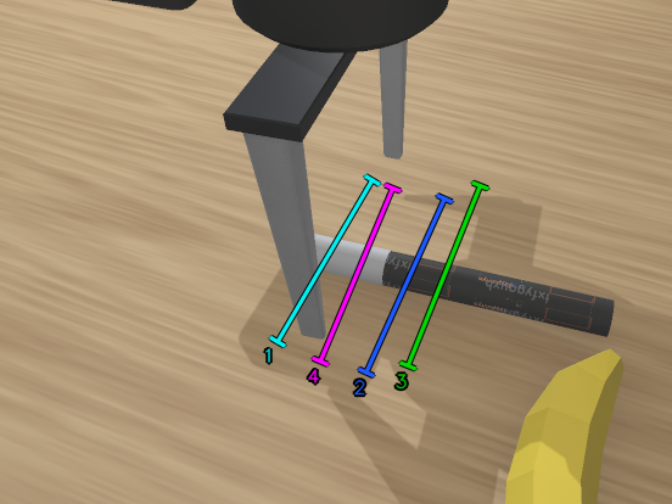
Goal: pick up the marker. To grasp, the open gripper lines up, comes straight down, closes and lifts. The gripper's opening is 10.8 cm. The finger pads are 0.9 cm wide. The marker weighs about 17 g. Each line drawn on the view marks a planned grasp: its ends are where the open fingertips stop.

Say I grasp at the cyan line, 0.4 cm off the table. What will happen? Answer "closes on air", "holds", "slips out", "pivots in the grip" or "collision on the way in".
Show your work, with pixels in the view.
Open fingertips: [277, 341] and [372, 180]
Way in: clear.
The fingers overlap it by 1.2 cm from their tips.
Width at the pads: 1.5 cm
Once gripped, the pads press on it head-on.
Weight: about 17 g
Center of mass: [451, 282], 6.0 cm horizontally from the middle of where it's gripped
The pads can hold that.
Answer: holds
